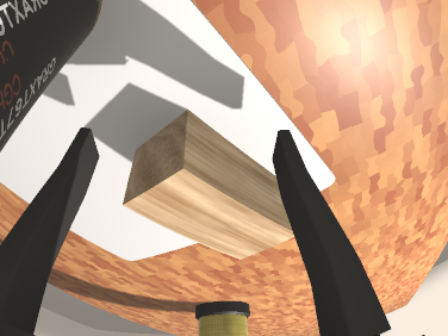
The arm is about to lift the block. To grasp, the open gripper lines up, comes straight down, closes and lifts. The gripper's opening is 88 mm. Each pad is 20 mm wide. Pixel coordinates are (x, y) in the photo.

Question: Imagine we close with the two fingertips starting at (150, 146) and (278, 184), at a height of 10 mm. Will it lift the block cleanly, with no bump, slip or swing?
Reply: No
